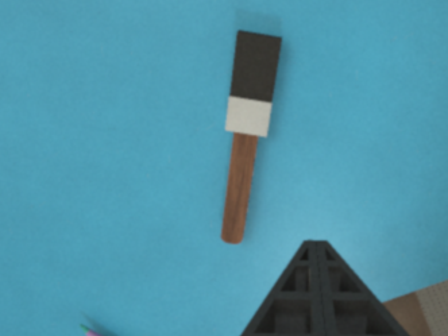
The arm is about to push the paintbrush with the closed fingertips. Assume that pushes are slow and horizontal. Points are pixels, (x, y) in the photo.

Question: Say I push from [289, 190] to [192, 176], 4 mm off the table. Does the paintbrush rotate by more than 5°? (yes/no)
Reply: yes
